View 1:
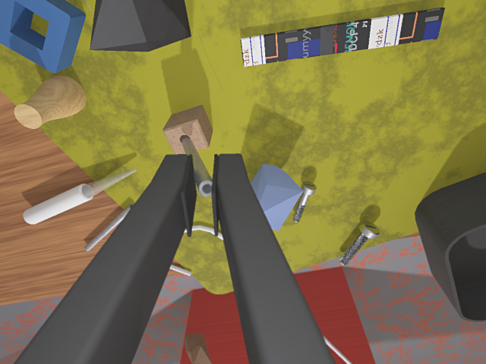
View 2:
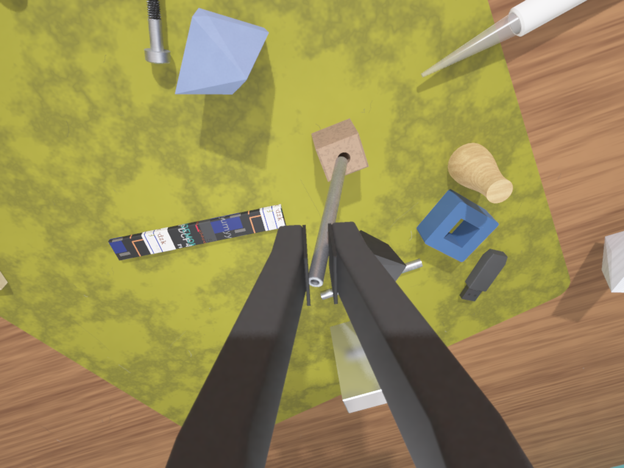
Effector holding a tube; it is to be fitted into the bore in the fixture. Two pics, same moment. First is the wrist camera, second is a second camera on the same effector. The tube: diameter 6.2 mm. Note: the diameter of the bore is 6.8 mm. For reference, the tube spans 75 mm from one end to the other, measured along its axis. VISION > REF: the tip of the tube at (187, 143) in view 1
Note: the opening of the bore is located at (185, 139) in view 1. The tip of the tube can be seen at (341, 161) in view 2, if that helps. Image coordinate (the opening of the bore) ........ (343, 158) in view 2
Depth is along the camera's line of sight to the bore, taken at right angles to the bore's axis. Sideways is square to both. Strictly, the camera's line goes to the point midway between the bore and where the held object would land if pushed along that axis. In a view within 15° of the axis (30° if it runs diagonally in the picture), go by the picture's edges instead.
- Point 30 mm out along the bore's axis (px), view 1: (174, 165)
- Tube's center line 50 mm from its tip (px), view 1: (198, 168)
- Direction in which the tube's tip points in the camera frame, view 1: [-0.26, -0.33, 0.91]
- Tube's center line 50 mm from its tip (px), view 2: (325, 234)
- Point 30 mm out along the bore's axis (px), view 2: (354, 184)
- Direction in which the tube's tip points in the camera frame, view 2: [0.19, -0.73, 0.66]
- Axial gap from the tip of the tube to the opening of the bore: 3.9 mm
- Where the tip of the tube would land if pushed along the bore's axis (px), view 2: (340, 158)
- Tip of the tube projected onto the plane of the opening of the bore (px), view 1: (188, 140)
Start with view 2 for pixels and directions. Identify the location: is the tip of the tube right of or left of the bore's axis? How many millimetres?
Left, 1.7 mm
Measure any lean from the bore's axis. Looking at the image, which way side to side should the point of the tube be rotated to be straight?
Left
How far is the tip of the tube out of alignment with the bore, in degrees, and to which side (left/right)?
20 degrees, right
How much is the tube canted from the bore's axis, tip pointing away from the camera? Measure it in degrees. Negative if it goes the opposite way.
-7
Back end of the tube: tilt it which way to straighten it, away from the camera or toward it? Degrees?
Toward the camera, 7°
